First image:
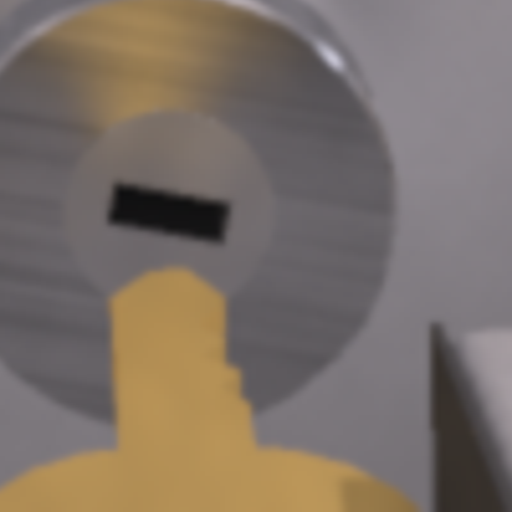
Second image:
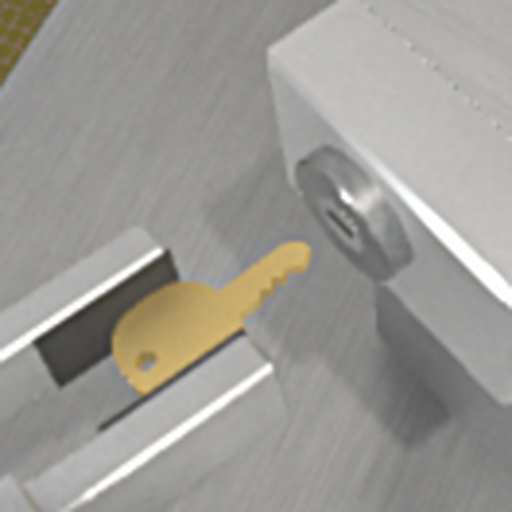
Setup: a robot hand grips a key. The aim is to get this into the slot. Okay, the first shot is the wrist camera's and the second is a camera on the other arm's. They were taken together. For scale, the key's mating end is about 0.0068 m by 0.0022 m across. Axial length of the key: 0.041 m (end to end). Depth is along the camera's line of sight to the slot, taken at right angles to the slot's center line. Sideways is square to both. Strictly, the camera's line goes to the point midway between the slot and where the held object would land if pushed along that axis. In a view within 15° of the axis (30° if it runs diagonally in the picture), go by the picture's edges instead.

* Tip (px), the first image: x=169, y=289
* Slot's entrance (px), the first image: x=169, y=212
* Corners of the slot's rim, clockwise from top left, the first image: x=114, y=181, x=231, y=202, x=223, y=244, x=106, y=223
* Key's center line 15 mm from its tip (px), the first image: x=185, y=440
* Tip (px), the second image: x=307, y=248
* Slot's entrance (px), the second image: x=340, y=223
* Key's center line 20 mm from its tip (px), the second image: x=222, y=312
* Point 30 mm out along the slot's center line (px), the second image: x=211, y=319
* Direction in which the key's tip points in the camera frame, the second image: [0.77, -0.53, 0.35]
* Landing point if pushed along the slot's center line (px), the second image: x=339, y=224
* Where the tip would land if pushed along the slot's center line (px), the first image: x=162, y=224

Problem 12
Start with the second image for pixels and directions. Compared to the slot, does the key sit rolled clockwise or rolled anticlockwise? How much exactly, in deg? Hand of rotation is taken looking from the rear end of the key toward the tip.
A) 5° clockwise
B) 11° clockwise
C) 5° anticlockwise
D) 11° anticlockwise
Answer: D

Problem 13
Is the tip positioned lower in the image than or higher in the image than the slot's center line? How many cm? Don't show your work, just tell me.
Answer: 0.01 cm lower

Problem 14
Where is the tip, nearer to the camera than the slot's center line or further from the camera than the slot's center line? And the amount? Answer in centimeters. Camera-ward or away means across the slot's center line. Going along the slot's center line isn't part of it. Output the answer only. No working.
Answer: 0.08 cm further

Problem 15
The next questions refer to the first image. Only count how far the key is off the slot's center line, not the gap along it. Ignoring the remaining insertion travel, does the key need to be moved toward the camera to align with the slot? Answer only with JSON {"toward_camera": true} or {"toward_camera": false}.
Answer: {"toward_camera": true}

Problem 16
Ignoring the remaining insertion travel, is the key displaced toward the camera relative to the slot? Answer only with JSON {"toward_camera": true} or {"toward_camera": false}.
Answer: {"toward_camera": false}
